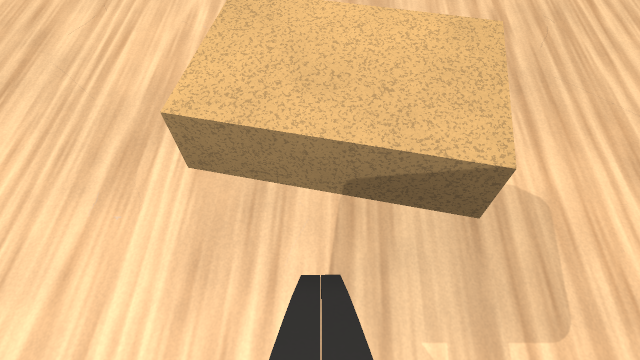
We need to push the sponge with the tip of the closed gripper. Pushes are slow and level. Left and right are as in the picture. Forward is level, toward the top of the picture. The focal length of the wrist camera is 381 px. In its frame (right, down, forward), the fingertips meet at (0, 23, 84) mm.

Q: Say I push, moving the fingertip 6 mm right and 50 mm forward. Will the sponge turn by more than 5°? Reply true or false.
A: false

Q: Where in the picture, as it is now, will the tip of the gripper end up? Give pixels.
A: (341, 115)

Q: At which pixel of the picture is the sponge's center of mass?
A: (345, 94)

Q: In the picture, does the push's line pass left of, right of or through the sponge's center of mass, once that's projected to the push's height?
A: Through it

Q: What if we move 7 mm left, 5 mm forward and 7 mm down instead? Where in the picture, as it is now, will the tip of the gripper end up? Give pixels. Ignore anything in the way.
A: (291, 273)

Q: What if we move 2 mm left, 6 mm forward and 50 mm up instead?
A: (300, 102)
